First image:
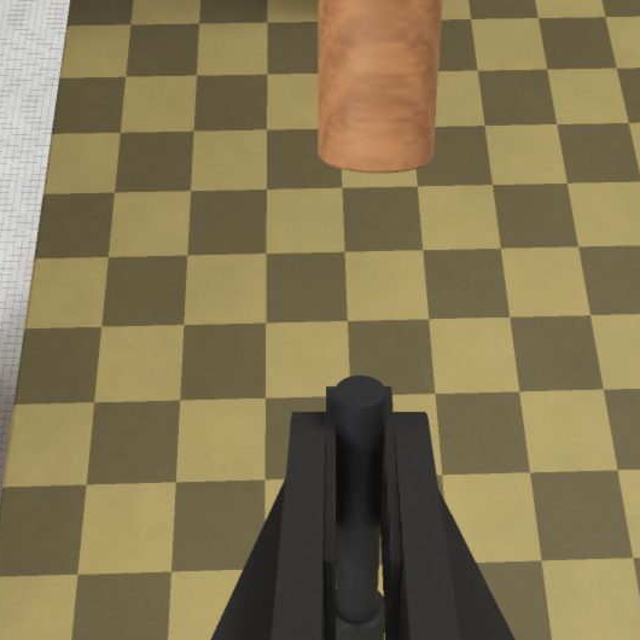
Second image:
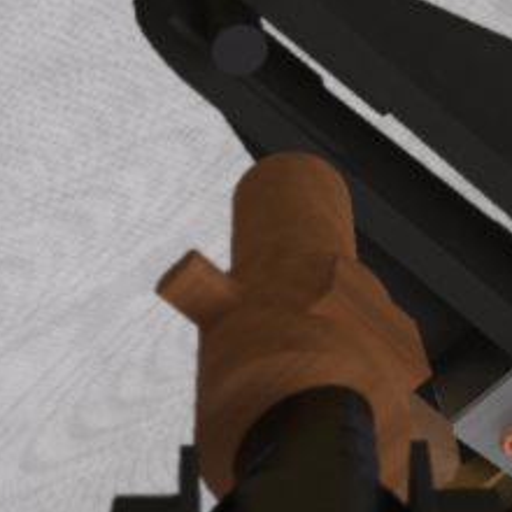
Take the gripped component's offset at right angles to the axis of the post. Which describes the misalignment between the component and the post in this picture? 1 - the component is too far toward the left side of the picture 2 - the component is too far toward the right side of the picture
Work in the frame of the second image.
2
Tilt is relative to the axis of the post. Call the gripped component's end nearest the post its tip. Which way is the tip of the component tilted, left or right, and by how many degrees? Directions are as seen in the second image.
Right, 4 degrees
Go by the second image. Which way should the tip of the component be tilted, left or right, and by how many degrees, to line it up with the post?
Left, 4 degrees
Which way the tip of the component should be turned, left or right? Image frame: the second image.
It should be turned to the left.
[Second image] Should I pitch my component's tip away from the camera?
No.
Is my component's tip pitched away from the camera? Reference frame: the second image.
Yes.
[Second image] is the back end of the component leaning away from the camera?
no
